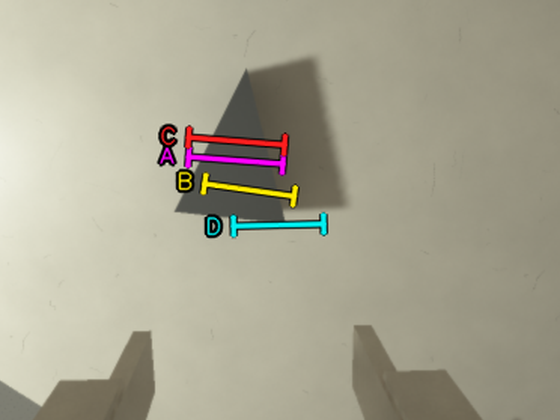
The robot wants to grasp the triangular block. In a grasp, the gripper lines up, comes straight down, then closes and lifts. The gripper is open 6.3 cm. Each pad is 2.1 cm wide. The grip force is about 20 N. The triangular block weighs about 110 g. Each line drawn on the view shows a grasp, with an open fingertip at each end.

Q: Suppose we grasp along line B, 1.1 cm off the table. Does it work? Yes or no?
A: No
